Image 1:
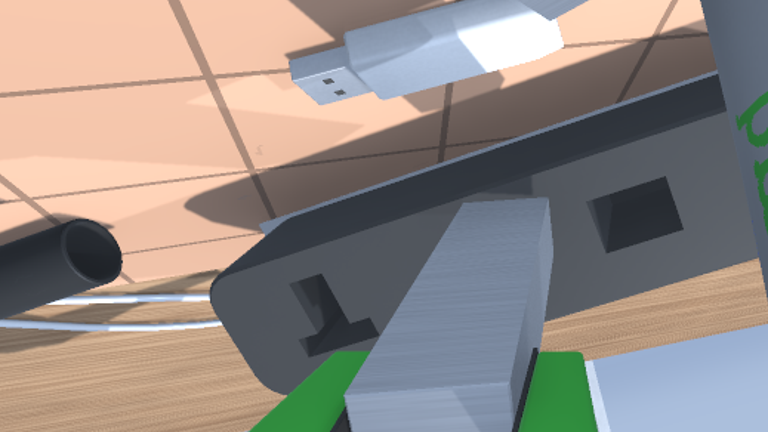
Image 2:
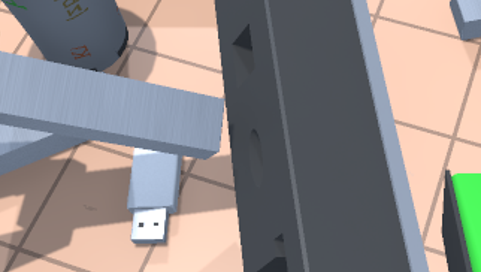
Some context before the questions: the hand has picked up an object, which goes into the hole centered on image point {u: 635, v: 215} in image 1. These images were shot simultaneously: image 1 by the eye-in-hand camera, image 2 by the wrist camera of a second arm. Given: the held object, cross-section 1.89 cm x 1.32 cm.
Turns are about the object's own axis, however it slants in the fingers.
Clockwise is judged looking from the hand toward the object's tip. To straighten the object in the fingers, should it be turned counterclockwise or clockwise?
Clockwise
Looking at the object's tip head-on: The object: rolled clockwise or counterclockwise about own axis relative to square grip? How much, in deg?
3.1° clockwise
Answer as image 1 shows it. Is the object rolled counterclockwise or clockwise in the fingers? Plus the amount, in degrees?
3.1° counterclockwise
